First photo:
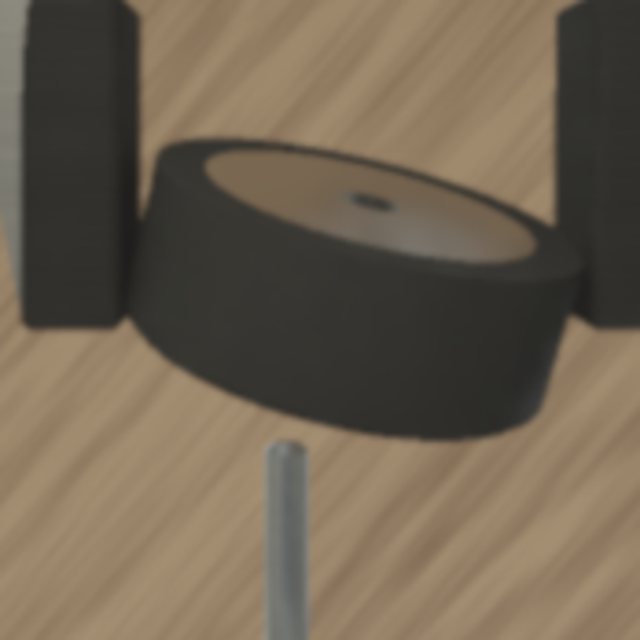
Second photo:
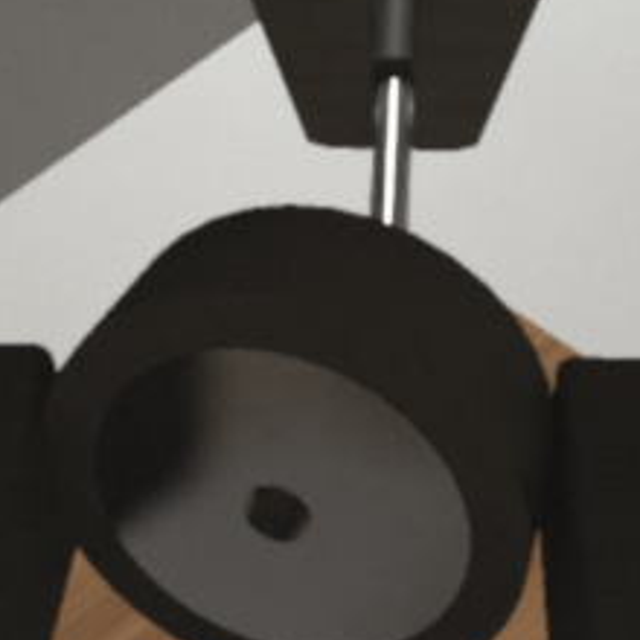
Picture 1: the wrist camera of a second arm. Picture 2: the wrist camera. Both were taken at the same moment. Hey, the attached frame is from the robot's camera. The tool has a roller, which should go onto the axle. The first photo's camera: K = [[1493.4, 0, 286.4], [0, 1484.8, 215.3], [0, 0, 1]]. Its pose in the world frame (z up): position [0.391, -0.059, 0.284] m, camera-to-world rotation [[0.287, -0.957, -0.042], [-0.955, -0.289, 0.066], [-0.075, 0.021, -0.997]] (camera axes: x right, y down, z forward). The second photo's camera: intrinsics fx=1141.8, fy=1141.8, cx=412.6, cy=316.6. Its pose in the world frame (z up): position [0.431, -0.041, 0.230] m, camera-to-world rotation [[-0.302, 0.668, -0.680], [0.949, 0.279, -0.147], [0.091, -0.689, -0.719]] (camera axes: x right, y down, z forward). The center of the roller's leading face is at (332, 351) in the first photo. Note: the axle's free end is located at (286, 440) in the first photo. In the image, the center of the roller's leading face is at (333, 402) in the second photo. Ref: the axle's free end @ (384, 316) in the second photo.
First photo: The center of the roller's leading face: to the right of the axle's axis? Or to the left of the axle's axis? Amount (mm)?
3.8 mm right

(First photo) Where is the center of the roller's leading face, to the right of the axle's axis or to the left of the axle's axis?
right

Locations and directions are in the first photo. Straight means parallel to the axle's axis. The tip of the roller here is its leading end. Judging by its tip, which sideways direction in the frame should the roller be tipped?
Right

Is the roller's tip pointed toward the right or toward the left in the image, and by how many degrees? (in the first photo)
Toward the left, 13.3°

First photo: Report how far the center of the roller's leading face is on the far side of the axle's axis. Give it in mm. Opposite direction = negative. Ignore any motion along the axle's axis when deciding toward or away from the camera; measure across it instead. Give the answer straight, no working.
2.9

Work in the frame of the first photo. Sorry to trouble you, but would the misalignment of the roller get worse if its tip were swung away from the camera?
Yes

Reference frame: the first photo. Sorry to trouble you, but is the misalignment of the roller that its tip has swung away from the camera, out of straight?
Yes

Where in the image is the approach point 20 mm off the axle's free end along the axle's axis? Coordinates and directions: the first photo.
(286, 199)

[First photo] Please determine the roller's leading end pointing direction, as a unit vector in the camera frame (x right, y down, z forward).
[-0.23, 0.94, 0.24]

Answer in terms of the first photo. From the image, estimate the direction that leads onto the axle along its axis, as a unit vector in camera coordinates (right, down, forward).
[0.00, 1.00, 0.04]

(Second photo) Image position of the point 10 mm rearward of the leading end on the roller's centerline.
(292, 483)

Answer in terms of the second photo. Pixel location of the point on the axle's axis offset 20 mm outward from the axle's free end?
(374, 517)

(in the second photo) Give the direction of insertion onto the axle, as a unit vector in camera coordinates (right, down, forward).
[0.02, -0.71, 0.71]

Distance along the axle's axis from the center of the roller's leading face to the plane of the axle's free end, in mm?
7.1 mm

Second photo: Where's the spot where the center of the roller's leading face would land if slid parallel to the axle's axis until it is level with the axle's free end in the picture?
(338, 339)

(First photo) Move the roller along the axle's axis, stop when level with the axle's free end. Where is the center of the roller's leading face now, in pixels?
(332, 434)

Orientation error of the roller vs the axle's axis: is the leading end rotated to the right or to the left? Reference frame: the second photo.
right

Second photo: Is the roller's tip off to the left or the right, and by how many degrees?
The right, 13.8°
